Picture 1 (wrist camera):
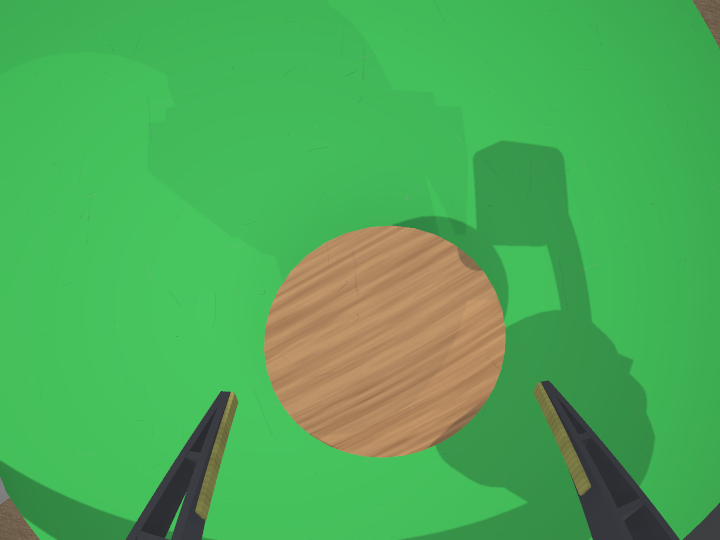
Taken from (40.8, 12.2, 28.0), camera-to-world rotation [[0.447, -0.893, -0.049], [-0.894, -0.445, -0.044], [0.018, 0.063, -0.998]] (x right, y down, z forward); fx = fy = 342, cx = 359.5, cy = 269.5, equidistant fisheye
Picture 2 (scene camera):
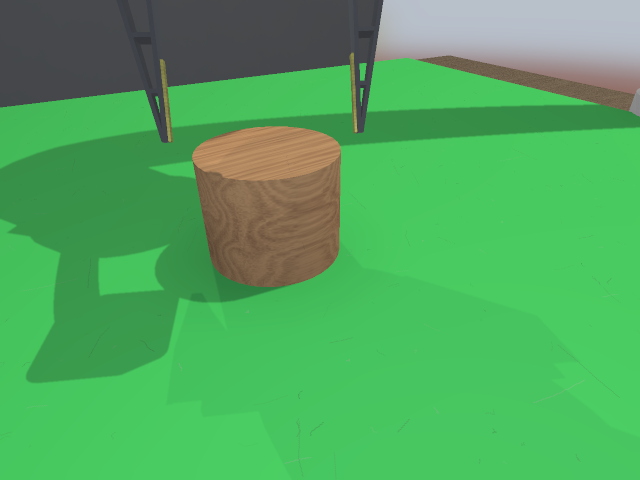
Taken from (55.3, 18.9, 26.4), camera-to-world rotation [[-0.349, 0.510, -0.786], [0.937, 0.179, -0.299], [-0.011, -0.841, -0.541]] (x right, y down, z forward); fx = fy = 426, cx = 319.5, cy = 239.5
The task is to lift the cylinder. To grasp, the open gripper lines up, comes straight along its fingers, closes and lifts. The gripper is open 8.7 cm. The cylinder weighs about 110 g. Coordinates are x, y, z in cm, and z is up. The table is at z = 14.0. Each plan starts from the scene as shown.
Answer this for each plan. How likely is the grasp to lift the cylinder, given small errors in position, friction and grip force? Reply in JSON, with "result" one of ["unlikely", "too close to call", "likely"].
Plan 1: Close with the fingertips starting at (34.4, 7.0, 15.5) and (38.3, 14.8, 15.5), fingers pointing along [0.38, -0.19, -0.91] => {"result": "unlikely"}
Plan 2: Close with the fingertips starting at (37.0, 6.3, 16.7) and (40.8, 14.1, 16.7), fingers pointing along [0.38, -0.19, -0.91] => {"result": "likely"}
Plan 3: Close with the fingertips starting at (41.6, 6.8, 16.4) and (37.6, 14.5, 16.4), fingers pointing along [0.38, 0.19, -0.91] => {"result": "likely"}
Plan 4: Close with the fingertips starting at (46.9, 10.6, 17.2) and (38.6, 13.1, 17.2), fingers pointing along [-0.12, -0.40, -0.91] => {"result": "unlikely"}
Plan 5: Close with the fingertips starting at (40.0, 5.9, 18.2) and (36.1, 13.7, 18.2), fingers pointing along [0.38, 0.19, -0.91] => {"result": "likely"}
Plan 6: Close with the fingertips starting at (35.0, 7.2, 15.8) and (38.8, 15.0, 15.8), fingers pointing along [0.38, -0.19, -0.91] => {"result": "too close to call"}
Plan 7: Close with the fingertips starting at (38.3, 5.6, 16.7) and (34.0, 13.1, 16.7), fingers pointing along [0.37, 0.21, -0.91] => {"result": "unlikely"}
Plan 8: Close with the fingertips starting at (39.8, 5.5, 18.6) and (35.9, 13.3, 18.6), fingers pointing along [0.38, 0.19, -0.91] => {"result": "likely"}
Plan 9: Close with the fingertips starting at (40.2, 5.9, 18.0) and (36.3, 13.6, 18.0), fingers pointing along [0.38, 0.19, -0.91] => {"result": "likely"}
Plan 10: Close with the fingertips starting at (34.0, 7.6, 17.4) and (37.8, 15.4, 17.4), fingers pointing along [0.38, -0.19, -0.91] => {"result": "unlikely"}
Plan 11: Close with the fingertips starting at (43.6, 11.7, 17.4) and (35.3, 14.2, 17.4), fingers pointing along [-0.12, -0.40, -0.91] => {"result": "unlikely"}
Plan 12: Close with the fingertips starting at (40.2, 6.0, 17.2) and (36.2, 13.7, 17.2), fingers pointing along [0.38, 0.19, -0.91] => {"result": "likely"}
